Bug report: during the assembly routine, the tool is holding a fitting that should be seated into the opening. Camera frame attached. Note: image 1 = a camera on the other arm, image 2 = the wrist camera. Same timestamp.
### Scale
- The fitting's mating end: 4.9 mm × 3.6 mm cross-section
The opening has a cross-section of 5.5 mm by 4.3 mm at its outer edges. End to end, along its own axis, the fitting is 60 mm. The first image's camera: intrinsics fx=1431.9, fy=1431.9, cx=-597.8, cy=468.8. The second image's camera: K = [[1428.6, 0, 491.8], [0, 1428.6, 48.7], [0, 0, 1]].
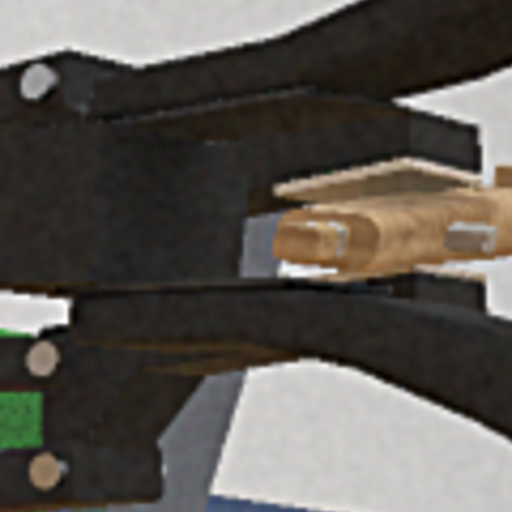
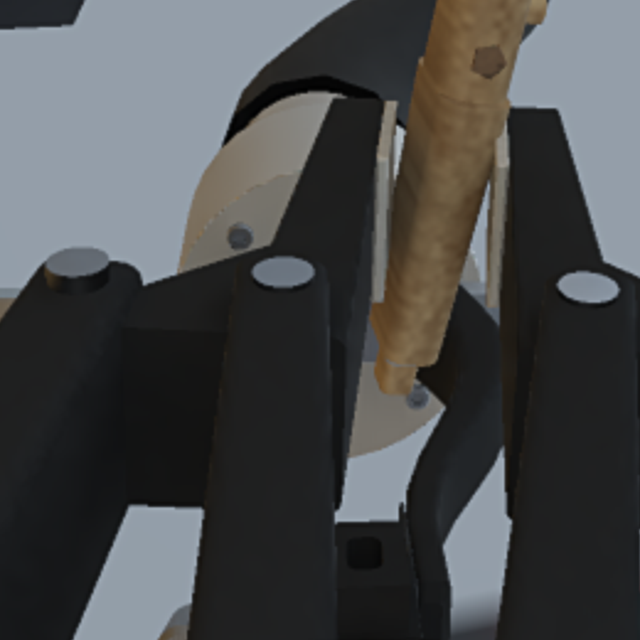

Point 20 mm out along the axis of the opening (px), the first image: (302, 255)

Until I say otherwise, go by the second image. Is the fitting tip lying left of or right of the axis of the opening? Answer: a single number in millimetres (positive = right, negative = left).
2.3

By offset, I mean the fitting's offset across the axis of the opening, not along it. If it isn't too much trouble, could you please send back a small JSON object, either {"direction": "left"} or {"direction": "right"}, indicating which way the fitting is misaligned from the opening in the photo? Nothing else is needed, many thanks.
{"direction": "right"}
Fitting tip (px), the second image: (392, 382)

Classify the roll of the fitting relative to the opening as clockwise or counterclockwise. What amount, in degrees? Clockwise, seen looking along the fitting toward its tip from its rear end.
Counterclockwise, 9.1 degrees

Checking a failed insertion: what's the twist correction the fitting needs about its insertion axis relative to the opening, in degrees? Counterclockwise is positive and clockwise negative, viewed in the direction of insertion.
-9.1°
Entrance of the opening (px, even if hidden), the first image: (184, 235)
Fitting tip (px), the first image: (295, 243)
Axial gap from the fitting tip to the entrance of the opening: 26.0 mm
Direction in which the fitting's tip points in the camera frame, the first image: [-0.86, 0.14, -0.49]
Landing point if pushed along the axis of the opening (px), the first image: (145, 217)
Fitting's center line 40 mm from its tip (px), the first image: (484, 220)

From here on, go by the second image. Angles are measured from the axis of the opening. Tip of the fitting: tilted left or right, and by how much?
Left by 9.3°

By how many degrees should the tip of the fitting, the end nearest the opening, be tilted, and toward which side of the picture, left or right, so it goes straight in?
9.3° to the right
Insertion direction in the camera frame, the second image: [-0.06, 0.93, 0.35]

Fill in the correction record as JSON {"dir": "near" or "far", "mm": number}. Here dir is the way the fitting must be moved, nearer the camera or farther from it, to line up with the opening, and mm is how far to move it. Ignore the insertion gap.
{"dir": "far", "mm": 3.8}

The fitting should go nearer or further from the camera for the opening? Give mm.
Further, 3.8 mm.
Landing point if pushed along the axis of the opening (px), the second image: (383, 576)
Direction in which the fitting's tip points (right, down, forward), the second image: [-0.22, 0.92, 0.32]

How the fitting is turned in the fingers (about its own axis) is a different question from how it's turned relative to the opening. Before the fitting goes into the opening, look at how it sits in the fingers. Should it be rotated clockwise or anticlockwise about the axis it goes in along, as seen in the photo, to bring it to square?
It should be rotated clockwise.

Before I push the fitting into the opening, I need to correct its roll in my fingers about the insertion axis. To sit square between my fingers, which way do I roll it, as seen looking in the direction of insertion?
Clockwise
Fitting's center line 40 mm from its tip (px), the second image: (473, 40)
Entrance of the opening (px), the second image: (364, 553)

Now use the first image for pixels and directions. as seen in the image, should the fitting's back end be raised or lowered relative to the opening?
it should be lowered.

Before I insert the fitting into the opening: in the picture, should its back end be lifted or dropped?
Dropped
